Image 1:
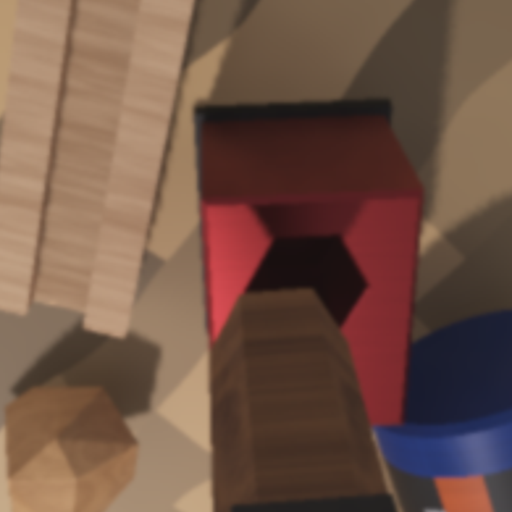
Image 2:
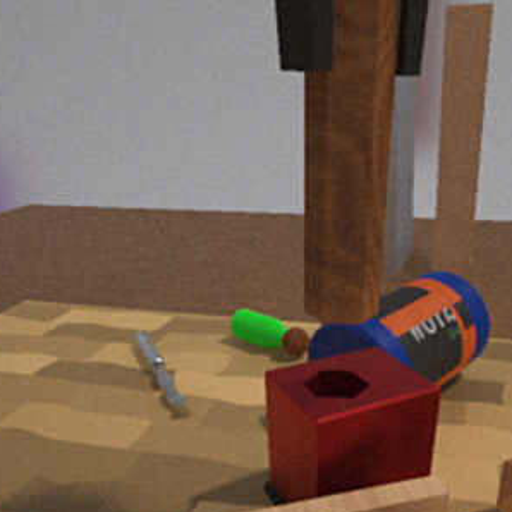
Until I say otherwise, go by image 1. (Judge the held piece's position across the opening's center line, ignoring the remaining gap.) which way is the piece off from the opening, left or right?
left
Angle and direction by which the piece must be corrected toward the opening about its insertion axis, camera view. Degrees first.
2° clockwise
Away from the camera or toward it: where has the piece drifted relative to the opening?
Toward it
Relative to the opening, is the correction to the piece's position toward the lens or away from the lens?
Away from the lens
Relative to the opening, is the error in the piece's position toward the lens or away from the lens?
Toward the lens
